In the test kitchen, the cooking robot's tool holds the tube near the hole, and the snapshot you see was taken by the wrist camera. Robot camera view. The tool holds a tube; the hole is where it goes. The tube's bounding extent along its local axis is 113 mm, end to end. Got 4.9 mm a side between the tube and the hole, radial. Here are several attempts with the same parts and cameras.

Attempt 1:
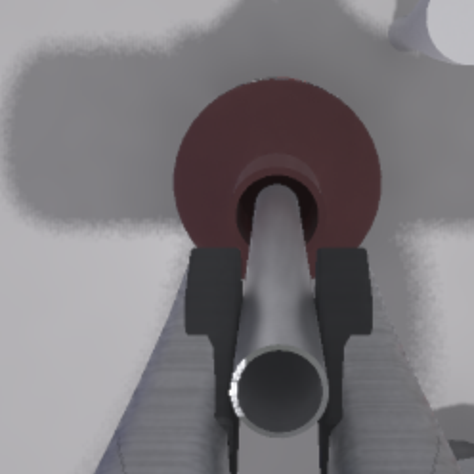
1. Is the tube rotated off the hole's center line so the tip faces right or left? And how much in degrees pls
Left, 0.3°
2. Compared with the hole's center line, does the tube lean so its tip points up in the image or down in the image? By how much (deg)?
Up, 0.2°
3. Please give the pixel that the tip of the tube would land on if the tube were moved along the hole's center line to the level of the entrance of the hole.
(276, 205)
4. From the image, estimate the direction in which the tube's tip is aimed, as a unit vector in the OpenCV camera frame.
[0.00, -0.13, 0.99]
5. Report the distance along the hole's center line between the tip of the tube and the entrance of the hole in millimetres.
Can't tell exactly when looking along the axis: roughly 0 to 4 mm. A look from the side would settle it.

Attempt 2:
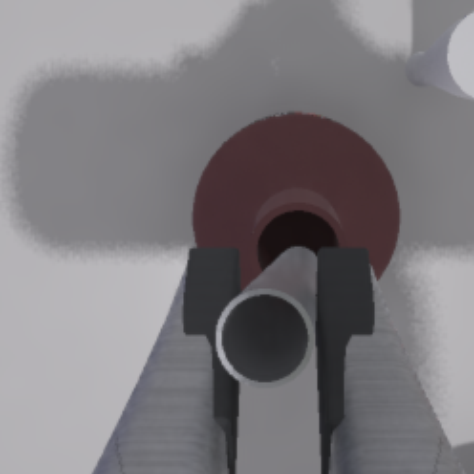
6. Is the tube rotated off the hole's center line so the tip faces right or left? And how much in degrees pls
Right, 2.5°
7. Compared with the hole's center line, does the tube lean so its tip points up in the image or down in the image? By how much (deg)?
Down, 8.2°
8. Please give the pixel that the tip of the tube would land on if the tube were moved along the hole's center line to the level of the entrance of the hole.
(298, 266)
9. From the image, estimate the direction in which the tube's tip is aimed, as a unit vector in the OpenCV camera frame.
[0.05, 0.05, 1.00]
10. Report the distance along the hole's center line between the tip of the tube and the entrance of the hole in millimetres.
Can't tell exactly when looking along the axis: roughly 0 to 5 mm. A look from the side would settle it.

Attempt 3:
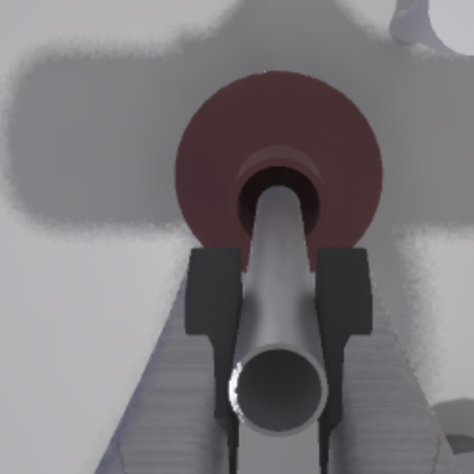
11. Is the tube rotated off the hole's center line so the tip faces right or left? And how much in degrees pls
0.0°
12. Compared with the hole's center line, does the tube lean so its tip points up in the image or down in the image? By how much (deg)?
0.0°
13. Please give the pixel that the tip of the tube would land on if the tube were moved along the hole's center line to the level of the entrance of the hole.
(278, 207)
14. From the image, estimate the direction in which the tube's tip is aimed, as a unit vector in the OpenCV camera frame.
[0.00, -0.13, 0.99]
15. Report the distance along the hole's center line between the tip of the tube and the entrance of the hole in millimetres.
Can't tell exactly when looking along the axis: roughly 0 to 4 mm. A look from the side would settle it.

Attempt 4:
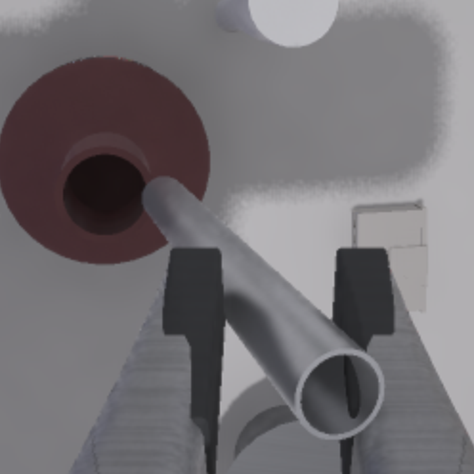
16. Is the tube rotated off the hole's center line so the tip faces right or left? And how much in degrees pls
Left, 5.9°
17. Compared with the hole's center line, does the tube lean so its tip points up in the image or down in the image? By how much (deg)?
Up, 0.5°
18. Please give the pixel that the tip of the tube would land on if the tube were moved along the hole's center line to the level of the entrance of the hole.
(161, 191)
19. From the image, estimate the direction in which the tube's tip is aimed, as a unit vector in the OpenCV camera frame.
[-0.30, -0.16, 0.94]
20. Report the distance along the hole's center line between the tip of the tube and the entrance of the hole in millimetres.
Can't tell exactly when looking along the axis: roughly 0 to 12 mm. A look from the side would settle it.

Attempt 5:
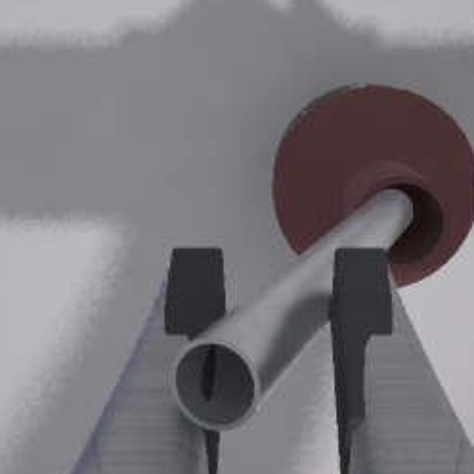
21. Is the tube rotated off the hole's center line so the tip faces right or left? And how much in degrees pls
Right, 17.3°
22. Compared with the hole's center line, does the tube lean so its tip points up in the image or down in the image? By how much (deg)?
Down, 0.1°
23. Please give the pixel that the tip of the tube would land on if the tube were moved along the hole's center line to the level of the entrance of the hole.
(388, 206)
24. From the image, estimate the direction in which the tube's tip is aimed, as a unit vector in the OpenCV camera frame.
[0.30, -0.12, 0.95]
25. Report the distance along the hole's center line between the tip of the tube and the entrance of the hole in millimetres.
Can't tell exactly when looking along the axis: roughly 0 to 9 mm. A look from the side would settle it.

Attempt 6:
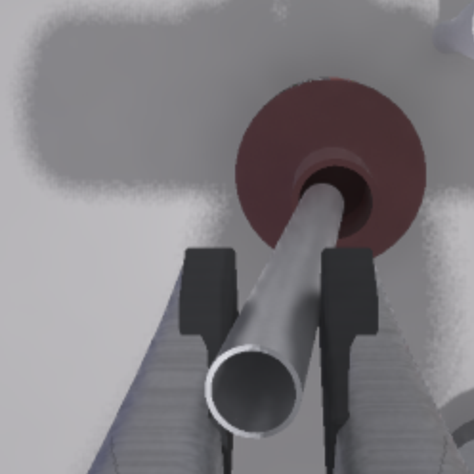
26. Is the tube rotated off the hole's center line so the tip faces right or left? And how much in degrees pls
Right, 4.6°
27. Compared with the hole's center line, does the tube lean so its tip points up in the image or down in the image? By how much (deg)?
Up, 0.3°
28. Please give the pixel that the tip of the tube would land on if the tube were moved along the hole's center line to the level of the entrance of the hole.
(321, 189)
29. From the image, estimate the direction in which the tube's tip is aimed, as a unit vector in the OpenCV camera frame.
[0.12, -0.14, 0.98]
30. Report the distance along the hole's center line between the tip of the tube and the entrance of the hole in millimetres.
Can't tell exactly when looking along the axis: roughly 5 to 28 mm. A look from the side would settle it.
